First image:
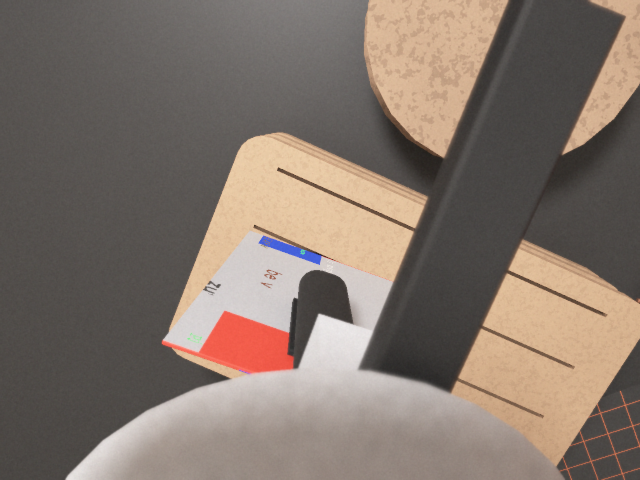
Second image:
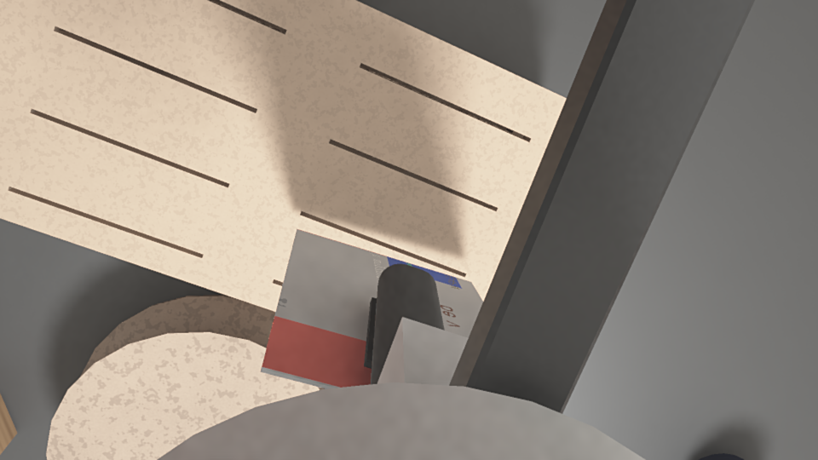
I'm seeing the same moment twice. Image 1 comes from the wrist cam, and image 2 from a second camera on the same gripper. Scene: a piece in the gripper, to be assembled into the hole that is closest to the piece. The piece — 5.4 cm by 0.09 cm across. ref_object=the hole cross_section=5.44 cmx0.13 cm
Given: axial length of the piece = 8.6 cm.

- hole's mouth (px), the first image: (321, 256)
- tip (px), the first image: (321, 257)
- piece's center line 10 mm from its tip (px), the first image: (319, 265)
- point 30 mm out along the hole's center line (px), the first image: (314, 281)
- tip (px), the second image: (385, 257)
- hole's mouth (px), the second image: (385, 245)
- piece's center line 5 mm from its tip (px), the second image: (387, 262)
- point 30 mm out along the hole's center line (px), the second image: (395, 281)
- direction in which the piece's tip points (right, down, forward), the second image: [-0.11, -0.25, 0.96]
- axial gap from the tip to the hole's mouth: 6.7 mm
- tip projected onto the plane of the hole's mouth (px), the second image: (384, 249)
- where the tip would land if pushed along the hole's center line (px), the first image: (323, 252)
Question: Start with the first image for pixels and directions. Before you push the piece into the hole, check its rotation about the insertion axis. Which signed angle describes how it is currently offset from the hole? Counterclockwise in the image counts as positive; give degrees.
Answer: +4°
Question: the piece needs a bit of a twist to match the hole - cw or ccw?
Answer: cw
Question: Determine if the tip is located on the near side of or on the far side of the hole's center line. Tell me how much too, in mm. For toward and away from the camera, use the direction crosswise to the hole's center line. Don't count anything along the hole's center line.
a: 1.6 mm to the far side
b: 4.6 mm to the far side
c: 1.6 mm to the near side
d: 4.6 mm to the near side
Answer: c
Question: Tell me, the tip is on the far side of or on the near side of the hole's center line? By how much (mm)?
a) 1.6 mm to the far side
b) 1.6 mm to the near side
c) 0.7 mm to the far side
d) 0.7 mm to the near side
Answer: b
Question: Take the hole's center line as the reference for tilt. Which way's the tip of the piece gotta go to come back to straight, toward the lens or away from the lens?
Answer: Away
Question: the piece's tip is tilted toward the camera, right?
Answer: yes
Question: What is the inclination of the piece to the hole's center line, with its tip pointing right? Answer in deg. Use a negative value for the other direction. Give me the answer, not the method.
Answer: -1
